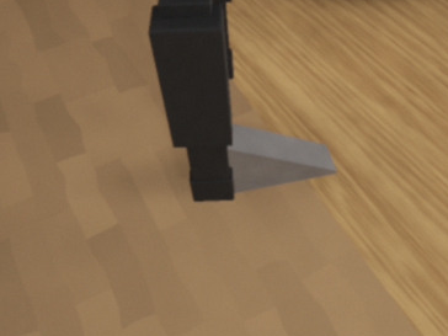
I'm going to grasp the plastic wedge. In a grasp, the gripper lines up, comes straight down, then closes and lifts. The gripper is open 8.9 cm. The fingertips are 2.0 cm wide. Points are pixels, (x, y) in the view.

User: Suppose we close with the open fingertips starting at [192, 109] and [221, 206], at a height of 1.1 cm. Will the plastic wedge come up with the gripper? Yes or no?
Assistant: No
